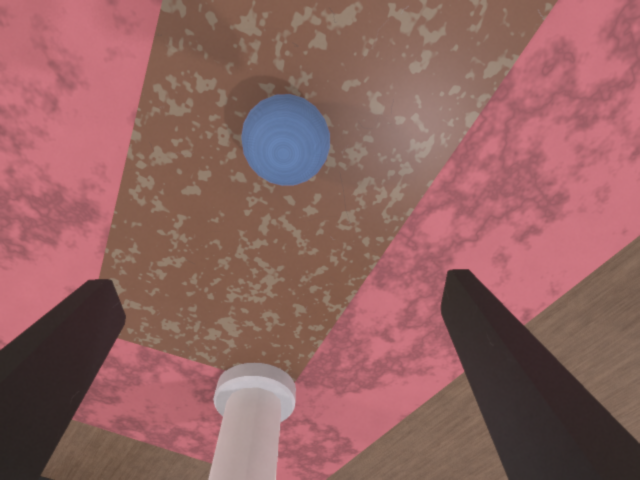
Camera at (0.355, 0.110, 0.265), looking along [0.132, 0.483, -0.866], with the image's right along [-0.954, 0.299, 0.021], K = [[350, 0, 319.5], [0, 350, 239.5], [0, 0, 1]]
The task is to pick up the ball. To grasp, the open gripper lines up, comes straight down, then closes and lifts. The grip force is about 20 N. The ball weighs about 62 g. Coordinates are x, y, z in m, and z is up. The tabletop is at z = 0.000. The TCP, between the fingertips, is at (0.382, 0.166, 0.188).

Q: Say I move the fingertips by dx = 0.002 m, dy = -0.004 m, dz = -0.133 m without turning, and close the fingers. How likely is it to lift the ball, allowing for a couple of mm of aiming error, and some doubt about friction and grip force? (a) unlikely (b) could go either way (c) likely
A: a

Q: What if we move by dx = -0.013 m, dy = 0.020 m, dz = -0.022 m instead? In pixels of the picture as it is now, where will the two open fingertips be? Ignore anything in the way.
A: (213, 291) and (466, 284)

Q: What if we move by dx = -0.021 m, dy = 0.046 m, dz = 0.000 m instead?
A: (255, 385) and (525, 377)

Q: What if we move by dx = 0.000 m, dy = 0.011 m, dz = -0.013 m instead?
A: (157, 298) and (435, 290)

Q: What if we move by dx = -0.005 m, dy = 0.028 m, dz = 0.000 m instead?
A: (185, 360) and (471, 351)

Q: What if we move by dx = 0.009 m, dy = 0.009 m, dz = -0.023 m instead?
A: (143, 282) and (399, 274)

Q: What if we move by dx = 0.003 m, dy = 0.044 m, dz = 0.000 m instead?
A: (187, 397) and (452, 389)

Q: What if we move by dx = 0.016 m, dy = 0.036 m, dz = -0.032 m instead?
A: (172, 324) and (390, 317)

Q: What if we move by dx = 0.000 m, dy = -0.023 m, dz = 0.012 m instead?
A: (30, 255) and (448, 243)
